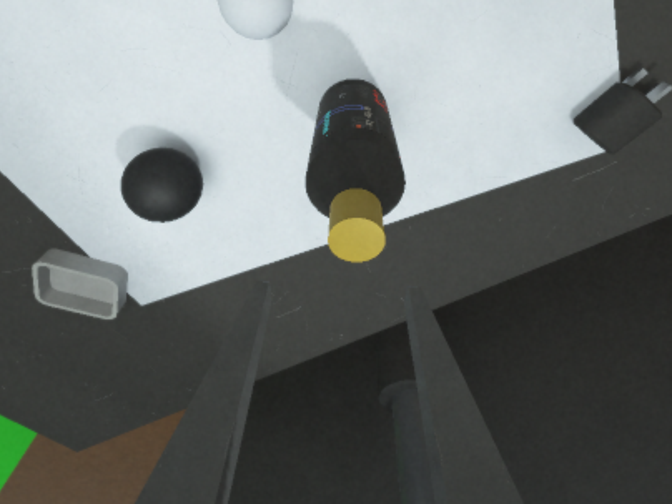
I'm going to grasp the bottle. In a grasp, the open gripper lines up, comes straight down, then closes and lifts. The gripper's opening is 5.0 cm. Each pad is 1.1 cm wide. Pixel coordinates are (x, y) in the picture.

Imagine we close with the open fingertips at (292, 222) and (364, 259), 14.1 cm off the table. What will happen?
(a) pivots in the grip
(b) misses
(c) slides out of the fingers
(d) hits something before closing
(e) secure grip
b
